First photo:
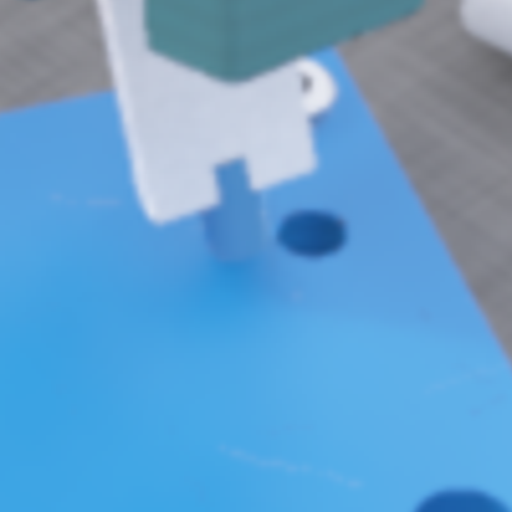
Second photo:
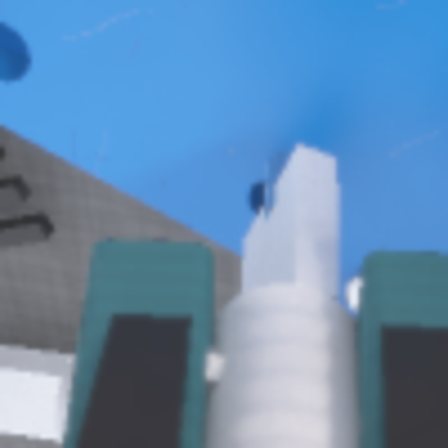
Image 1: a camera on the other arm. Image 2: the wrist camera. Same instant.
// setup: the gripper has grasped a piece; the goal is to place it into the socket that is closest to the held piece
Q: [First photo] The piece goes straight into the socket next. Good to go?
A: Not yet. Tilt the piece's rear end 13° right and 8° toward the camera, pivoting on its tip. Shift the piece 5.2 mm right and 2.6 mm away from the camera. Then slide it straight in.
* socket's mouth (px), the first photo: [311, 232]
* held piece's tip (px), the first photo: [239, 244]
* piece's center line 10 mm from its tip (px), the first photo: [216, 125]
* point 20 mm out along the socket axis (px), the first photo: [335, 10]
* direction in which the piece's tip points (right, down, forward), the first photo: [0.24, 0.70, 0.67]
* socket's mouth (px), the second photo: [272, 202]
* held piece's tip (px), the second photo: [290, 167]
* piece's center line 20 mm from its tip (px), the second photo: [286, 307]
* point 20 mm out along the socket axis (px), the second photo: [206, 342]
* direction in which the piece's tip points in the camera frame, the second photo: [0.03, -0.67, 0.74]
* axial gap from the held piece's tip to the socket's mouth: 0.7 mm
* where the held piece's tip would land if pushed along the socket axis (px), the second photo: [292, 163]
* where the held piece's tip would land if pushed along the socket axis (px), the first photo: [238, 251]

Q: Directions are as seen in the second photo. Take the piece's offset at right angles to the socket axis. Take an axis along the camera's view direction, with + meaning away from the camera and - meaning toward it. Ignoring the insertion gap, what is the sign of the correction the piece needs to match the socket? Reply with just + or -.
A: +

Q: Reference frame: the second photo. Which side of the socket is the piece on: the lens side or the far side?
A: the lens side
